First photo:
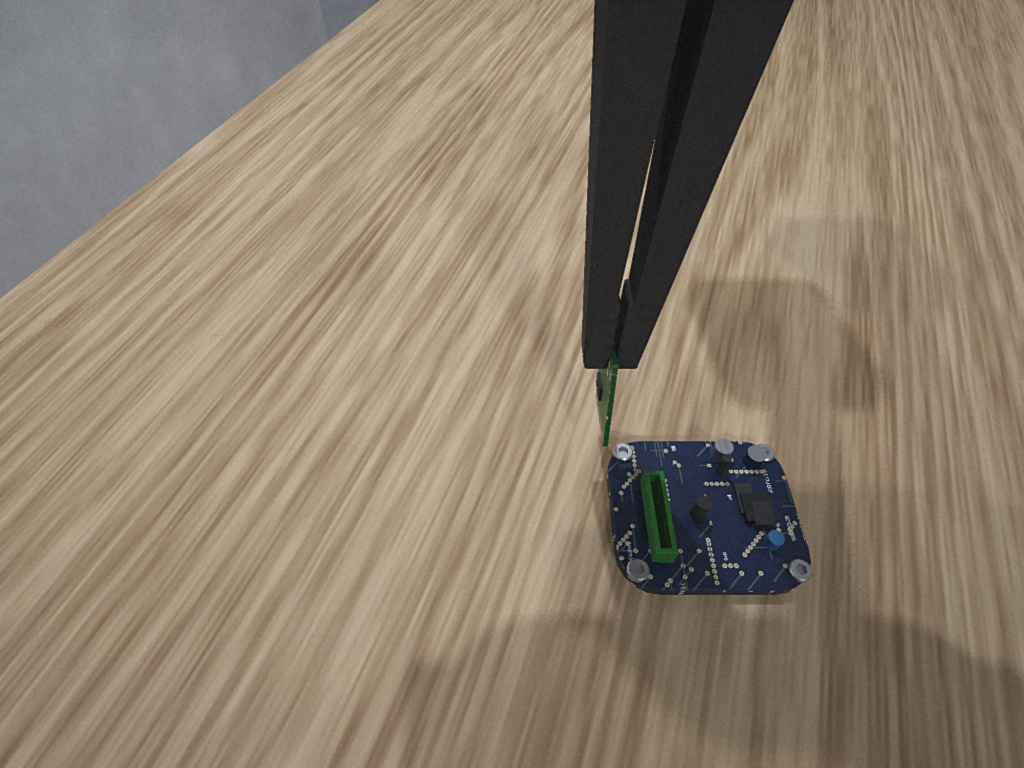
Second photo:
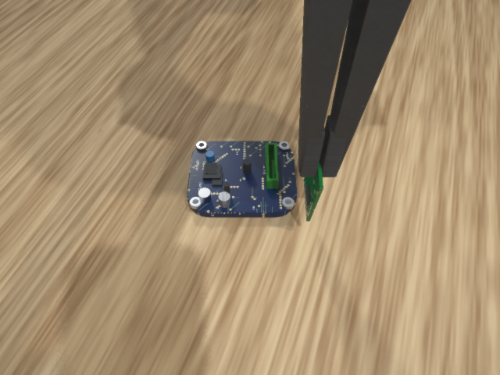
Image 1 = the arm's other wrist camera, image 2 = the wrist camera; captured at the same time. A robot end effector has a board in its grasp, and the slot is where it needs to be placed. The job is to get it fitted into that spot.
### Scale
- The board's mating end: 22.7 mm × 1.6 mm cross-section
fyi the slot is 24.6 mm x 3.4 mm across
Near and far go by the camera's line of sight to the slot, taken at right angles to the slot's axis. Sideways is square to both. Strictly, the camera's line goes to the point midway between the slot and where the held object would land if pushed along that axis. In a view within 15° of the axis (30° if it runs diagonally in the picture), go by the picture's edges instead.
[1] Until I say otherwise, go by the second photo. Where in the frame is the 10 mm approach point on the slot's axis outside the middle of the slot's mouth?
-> (272, 148)
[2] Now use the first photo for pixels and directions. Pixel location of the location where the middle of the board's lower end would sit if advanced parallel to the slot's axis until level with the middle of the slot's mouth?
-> (599, 428)
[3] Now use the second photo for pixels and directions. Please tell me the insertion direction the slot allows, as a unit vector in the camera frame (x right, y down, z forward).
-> [0.00, 0.60, 0.80]
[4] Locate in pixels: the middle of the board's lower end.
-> (306, 200)
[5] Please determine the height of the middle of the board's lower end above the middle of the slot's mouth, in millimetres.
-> 4.7
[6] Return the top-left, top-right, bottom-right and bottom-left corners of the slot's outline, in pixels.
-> (268, 144), (274, 144), (275, 178), (269, 178)
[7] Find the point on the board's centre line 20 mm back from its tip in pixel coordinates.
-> (313, 180)
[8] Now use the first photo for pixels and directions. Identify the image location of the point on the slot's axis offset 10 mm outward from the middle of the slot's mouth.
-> (667, 495)
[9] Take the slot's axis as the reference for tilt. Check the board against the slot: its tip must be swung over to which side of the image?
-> Left
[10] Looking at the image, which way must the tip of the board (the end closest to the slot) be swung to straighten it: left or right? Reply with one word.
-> left
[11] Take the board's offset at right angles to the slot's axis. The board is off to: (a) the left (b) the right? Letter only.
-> a
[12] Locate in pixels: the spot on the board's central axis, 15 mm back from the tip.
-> (605, 388)
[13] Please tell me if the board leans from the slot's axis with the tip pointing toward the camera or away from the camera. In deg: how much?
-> 8 degrees toward
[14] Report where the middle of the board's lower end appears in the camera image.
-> (601, 420)
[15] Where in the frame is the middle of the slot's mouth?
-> (660, 510)
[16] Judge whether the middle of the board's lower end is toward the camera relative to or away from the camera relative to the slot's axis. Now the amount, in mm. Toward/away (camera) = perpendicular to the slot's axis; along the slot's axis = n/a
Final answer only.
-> 21.5 mm away
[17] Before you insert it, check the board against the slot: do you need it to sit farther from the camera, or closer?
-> Closer
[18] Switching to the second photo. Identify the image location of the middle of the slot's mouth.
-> (271, 160)
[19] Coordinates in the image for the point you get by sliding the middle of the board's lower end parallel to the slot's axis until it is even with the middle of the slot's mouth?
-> (305, 205)
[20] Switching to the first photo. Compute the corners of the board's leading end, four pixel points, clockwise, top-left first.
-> (595, 396), (600, 396), (607, 446), (602, 446)
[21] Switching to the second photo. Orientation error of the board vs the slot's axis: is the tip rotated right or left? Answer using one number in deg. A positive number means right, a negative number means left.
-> -3
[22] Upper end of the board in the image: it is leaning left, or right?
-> right
